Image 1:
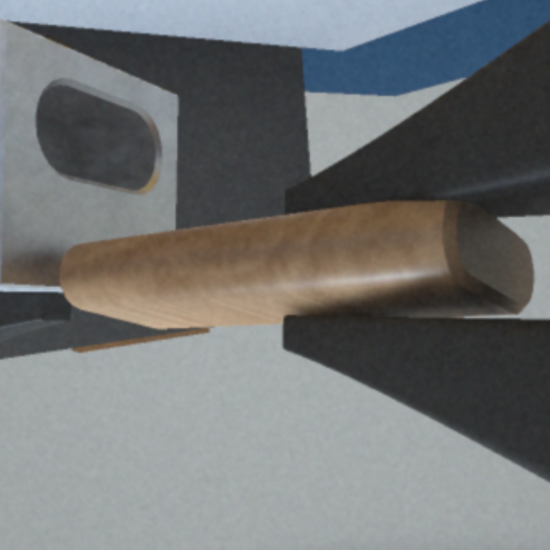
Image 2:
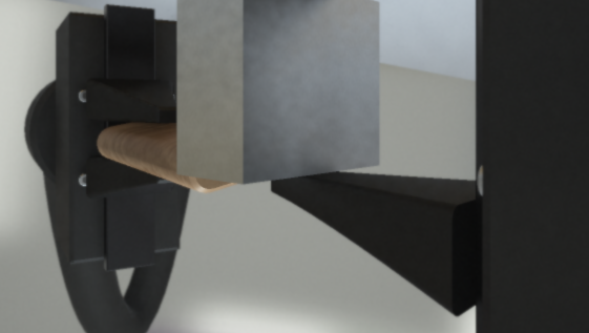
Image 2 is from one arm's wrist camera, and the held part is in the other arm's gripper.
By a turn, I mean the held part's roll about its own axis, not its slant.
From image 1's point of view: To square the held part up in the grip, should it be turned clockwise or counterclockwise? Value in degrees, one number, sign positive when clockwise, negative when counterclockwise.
-11
